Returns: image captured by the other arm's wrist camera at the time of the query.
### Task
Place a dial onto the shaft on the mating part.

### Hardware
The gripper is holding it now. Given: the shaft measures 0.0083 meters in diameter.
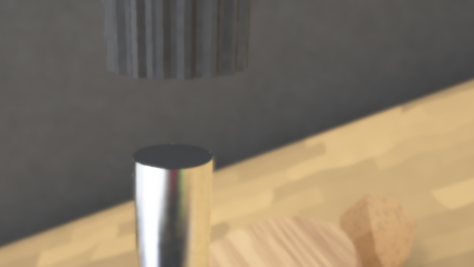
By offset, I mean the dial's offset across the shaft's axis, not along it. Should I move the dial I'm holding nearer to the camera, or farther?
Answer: I should move it nearer.
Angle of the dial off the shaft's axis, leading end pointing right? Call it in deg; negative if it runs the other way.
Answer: 0
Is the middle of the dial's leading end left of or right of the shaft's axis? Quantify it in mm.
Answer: 0 mm
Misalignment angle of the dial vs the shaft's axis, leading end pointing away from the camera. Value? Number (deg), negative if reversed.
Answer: -1
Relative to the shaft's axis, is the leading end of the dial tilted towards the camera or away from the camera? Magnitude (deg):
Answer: towards, 1°
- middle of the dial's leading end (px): (176, 66)
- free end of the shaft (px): (172, 155)
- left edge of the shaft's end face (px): (132, 155)
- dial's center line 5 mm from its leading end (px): (176, 14)
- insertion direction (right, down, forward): [0.00, 0.89, 0.45]
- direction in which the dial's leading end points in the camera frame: [0.00, 0.90, 0.43]
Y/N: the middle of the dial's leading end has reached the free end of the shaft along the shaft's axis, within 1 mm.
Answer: no
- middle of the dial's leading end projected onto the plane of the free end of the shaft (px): (176, 144)
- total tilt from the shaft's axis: 1°
